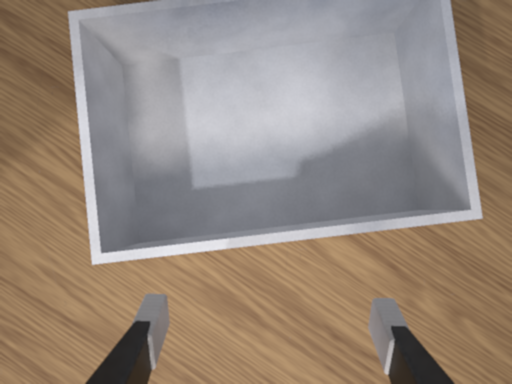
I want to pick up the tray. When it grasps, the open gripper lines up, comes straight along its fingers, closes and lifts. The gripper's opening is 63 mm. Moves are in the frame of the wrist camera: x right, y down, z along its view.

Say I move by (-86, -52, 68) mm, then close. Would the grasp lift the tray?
Yes.

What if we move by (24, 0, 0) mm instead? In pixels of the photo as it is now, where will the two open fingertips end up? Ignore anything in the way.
(244, 309) and (445, 313)

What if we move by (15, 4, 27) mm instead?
(223, 297) and (387, 300)
